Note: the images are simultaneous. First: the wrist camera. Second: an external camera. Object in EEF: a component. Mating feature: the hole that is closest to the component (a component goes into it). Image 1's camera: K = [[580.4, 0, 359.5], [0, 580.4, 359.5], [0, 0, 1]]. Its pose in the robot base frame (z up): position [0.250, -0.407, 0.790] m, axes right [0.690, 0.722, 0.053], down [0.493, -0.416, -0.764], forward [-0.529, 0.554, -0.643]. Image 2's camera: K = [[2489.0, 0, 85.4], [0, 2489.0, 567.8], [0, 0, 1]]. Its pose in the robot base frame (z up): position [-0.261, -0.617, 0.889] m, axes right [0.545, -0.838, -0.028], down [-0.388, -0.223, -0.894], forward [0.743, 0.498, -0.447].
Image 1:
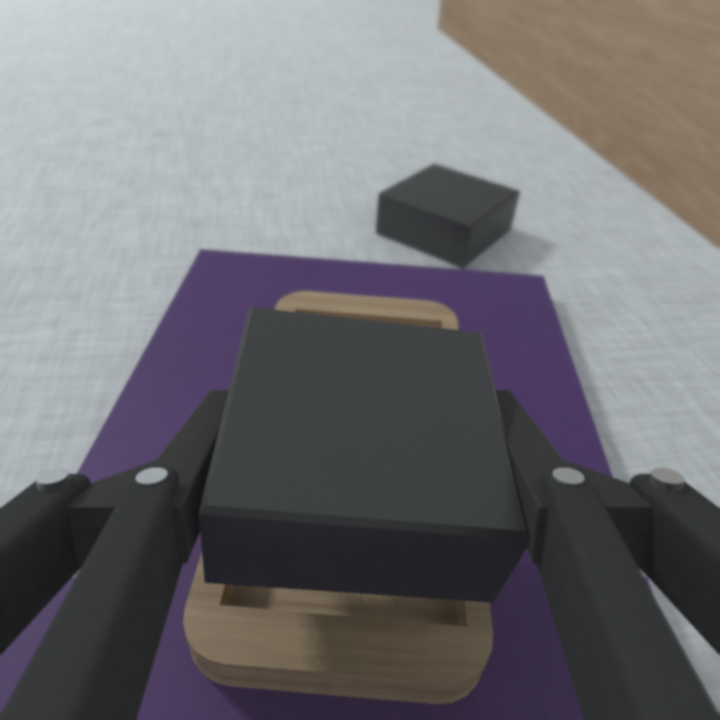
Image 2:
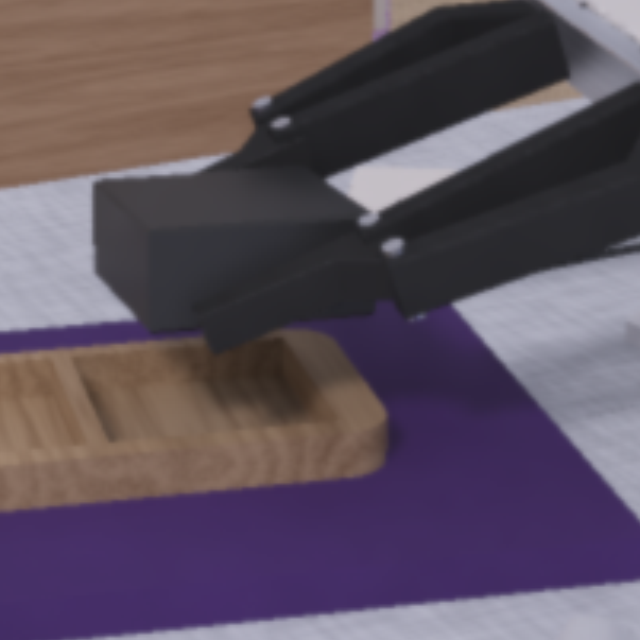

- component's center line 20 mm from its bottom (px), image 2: (230, 208)
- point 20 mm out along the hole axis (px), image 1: (355, 457)
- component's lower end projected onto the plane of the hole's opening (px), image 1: (348, 536)
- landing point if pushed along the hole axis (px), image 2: (230, 385)
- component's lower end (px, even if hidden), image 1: (353, 477)
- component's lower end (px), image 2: (230, 295)
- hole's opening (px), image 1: (351, 511)
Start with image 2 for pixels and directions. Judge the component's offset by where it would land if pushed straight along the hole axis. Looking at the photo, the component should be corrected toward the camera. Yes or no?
Yes
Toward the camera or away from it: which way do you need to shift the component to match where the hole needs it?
Toward
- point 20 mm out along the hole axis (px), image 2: (199, 305)
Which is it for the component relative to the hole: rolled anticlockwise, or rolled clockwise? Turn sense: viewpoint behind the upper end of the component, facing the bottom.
anticlockwise
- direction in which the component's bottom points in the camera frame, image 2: [0.02, 0.93, 0.37]
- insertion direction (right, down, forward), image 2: [0.03, 0.89, 0.45]
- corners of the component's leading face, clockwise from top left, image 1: (251, 384), (453, 404), (485, 599), (211, 580)
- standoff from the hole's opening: 21.7 mm
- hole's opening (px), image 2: (200, 387)
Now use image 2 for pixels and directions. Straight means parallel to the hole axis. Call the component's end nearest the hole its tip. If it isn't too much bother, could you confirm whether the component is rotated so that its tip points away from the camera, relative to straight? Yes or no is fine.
No
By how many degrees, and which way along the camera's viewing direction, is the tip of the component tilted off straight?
5.0° toward the camera
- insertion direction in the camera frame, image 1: [-0.05, 0.76, 0.64]
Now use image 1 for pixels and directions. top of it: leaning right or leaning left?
right
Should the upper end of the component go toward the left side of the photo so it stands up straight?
Yes
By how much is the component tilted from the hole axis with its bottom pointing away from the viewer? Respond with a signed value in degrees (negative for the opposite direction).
1.4
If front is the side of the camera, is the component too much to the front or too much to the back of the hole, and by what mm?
Too much to the front, 7.0 mm.
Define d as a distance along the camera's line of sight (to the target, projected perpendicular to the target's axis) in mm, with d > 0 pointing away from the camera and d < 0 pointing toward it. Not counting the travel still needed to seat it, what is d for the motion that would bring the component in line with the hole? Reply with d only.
7.0
